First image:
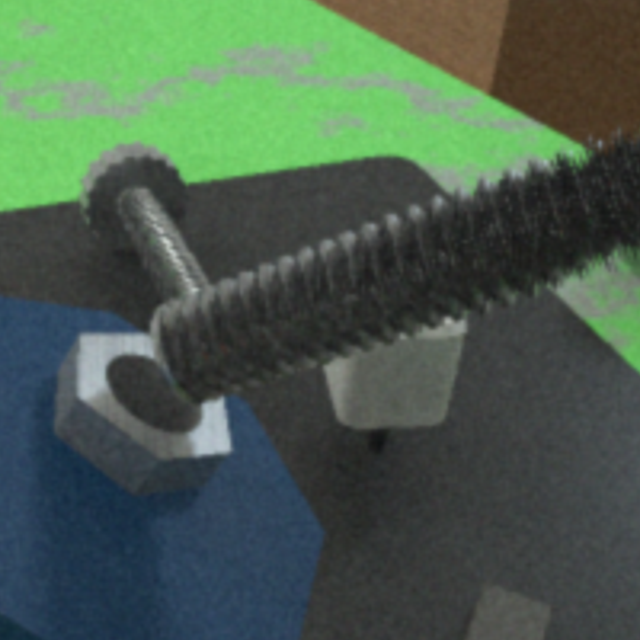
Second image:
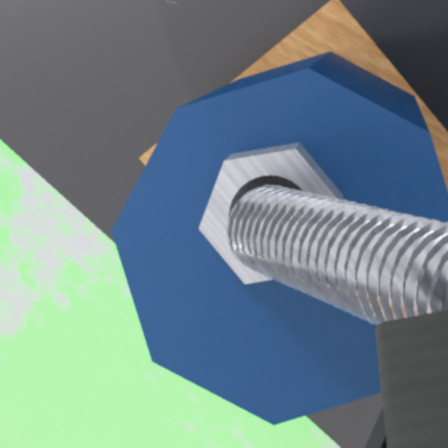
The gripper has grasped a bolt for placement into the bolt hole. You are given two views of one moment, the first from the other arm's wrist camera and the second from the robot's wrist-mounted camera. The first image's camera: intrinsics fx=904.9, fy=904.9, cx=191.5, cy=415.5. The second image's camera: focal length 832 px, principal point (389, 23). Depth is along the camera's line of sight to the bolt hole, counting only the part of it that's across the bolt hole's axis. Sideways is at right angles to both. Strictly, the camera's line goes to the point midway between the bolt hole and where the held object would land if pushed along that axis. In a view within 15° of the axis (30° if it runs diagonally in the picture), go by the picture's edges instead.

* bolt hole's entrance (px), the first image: (155, 392)
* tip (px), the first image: (180, 355)
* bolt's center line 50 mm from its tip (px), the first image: (532, 228)
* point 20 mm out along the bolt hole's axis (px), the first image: (223, 291)
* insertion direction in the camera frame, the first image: [-0.49, 0.68, 0.55]
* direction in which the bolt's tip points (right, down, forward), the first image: [-0.83, 0.26, 0.49]
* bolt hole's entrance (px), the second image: (270, 216)
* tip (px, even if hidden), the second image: (264, 226)
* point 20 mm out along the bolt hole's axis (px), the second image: (255, 244)
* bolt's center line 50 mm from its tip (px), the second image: (407, 273)
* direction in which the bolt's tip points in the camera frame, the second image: [-0.52, 0.08, 0.85]
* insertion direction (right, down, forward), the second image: [-0.01, -0.01, 1.00]
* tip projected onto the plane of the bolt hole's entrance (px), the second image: (270, 216)
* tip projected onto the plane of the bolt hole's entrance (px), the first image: (155, 392)

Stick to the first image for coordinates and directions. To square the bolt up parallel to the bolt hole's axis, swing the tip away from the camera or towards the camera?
towards

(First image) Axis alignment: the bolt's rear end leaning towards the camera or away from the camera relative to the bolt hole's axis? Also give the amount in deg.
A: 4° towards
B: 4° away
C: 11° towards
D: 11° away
A

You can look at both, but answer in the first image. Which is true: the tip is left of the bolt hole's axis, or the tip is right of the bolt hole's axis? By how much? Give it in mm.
0.0 mm
